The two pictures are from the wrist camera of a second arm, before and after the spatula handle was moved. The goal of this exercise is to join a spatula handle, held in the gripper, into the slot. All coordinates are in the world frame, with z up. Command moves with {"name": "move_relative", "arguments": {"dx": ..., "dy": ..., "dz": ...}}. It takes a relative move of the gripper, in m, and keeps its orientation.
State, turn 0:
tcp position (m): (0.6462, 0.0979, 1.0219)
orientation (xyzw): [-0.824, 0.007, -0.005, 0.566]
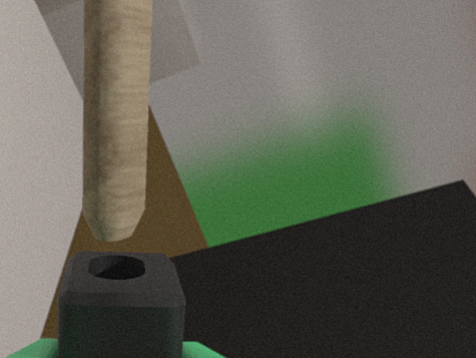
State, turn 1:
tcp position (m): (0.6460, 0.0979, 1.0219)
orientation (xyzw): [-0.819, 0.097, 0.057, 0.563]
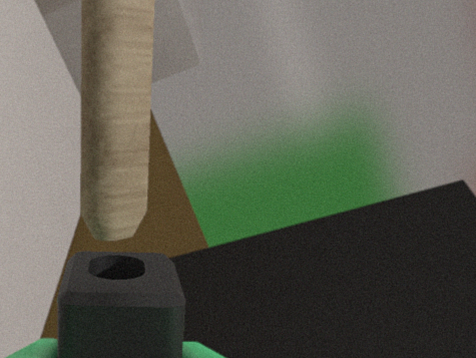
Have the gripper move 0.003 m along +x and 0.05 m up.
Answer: {"name": "move_relative", "arguments": {"dx": 0.0030, "dy": 0.0000, "dz": 0.0500}}
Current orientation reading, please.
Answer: [-0.819, 0.097, 0.057, 0.563]
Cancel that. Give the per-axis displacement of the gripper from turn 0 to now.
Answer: (-0.0002, 0.0000, 0.0000)
